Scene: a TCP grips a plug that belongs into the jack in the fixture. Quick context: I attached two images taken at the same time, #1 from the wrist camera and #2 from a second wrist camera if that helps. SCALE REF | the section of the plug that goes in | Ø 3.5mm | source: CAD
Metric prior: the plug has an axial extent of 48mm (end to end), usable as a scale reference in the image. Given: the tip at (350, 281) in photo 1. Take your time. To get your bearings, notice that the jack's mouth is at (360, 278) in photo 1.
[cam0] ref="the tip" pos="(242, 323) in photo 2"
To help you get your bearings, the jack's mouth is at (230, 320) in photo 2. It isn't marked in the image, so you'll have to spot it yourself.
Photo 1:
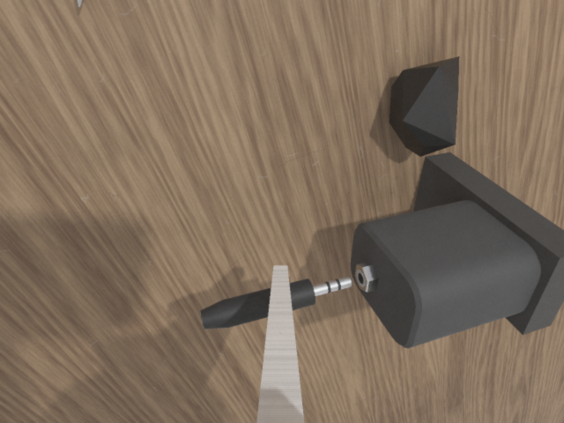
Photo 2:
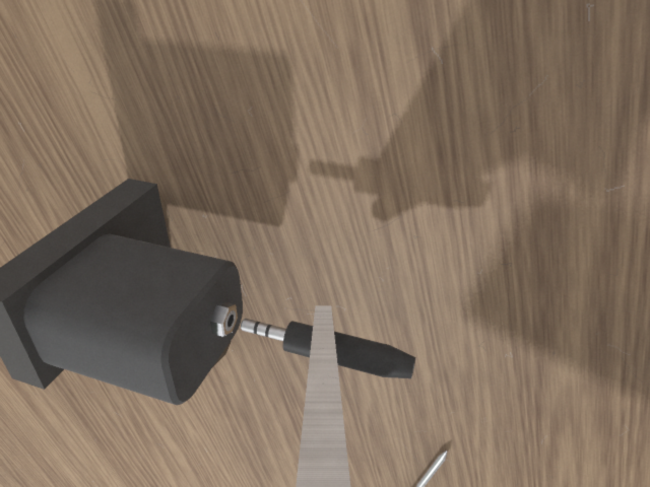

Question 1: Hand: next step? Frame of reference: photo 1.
It's lined up and straight, so slide it straight in.
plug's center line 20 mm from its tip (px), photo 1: (292, 296)
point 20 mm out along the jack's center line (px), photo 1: (303, 293)
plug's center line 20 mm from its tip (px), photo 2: (309, 341)
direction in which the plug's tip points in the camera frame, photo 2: [-0.94, -0.19, 0.27]
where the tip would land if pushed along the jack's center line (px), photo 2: (230, 320)
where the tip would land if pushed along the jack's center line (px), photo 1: (360, 278)
